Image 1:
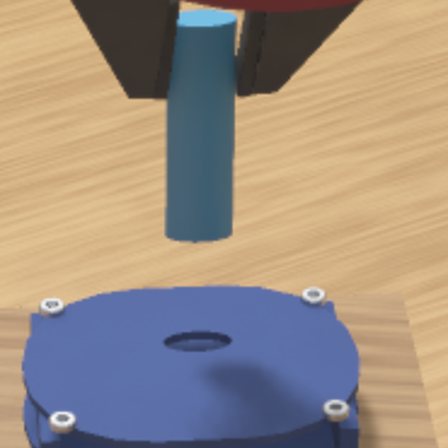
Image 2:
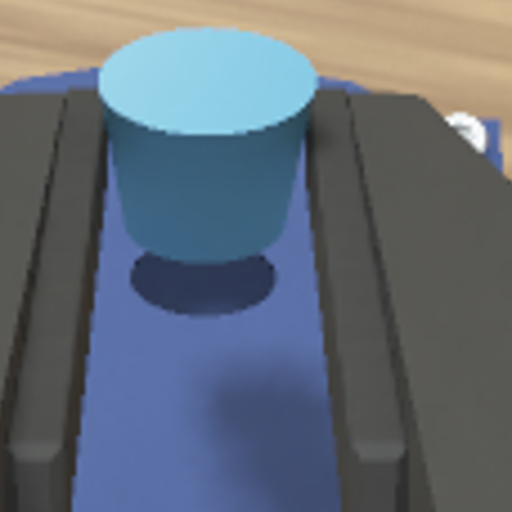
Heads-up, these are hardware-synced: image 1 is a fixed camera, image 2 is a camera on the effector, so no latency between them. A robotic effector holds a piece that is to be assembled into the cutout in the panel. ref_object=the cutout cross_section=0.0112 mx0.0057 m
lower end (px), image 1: (198, 233)
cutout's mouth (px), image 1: (197, 341)
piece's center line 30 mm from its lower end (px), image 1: (201, 69)
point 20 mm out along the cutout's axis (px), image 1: (198, 237)
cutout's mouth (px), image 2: (203, 277)
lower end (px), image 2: (204, 222)
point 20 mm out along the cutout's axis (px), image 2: (202, 236)
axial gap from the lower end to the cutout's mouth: 20 mm
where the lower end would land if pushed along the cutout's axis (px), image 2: (204, 265)
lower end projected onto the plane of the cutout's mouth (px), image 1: (197, 338)

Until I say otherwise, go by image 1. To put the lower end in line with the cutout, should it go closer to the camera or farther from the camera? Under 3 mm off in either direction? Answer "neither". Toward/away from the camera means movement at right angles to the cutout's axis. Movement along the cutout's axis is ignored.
neither

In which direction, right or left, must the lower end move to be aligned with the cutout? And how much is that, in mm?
0 mm

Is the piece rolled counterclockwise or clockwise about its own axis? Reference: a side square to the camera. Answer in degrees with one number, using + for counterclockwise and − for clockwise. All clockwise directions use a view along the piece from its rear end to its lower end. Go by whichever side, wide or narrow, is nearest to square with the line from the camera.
6
